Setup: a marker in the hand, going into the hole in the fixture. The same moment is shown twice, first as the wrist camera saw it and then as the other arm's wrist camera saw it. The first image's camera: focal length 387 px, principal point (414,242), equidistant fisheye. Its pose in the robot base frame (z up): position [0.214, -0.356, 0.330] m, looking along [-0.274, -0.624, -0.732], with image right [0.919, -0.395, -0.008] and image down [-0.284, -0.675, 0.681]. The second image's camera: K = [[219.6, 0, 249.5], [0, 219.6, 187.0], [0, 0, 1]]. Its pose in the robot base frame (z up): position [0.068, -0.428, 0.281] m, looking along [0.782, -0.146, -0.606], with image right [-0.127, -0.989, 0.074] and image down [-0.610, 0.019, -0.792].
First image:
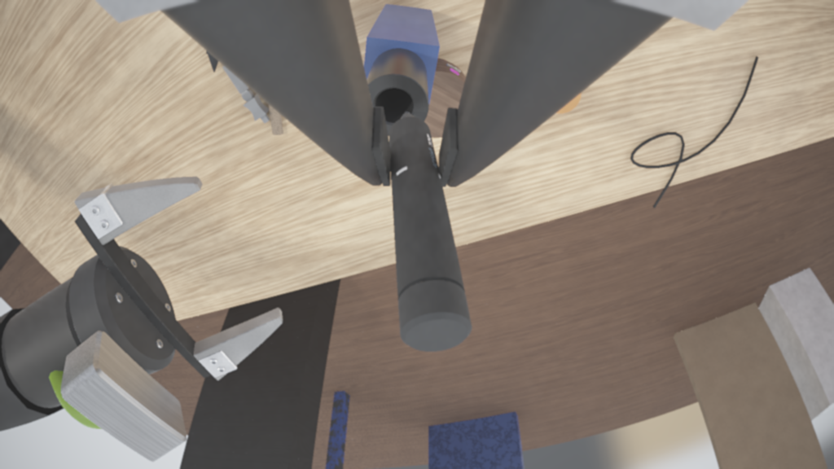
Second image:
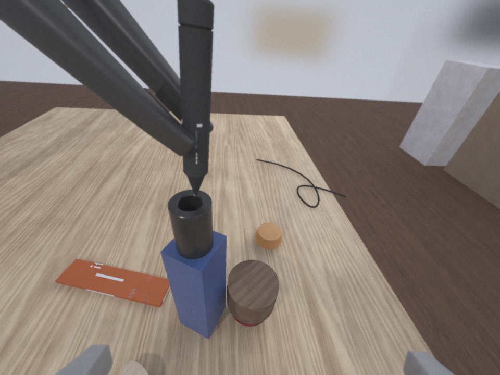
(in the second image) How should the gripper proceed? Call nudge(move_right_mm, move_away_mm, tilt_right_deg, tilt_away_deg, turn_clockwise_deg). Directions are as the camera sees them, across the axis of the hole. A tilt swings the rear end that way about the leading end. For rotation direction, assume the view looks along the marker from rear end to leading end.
nudge(-4.2, -3.5, -4, -3, 0)
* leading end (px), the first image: (406,113)
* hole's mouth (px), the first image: (394,106)
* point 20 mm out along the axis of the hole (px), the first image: (391,127)
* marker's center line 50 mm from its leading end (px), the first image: (416,186)
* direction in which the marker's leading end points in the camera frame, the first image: [-0.08, -0.71, 0.70]
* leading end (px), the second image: (195,195)
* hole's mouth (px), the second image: (190,202)
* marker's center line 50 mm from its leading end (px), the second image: (195,120)
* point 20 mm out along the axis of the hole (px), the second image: (187,177)
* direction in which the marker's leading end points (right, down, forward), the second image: [-0.14, 0.83, 0.54]
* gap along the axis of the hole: 2.8 mm
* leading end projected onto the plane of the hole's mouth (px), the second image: (196,198)
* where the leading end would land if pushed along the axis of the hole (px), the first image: (406,110)

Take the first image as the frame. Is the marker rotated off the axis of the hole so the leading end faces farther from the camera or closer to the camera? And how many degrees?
closer, 2°

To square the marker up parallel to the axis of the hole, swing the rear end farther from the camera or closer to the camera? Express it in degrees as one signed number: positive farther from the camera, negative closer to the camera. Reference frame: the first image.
-2
